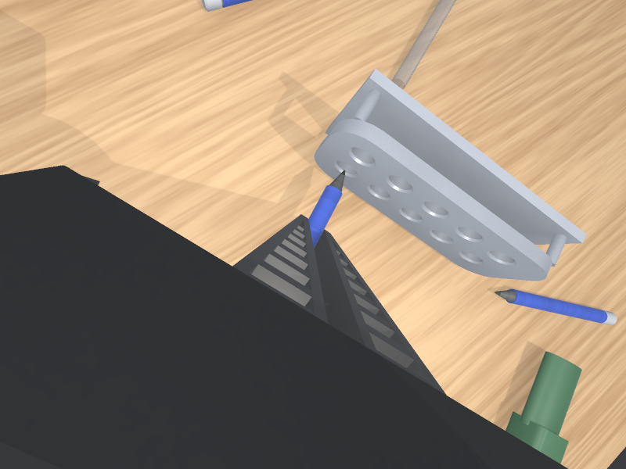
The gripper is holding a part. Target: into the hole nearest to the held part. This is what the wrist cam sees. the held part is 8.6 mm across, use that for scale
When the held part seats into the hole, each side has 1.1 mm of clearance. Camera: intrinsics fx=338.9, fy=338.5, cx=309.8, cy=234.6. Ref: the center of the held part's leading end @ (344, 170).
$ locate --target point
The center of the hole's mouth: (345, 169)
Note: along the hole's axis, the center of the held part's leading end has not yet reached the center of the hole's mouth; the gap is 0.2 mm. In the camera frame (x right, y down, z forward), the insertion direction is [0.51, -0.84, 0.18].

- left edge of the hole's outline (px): (335, 163)
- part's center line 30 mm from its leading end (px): (316, 224)
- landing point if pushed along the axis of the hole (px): (344, 170)
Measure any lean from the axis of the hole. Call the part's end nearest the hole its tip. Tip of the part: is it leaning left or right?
Left.
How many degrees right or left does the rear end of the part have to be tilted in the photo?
3° left.
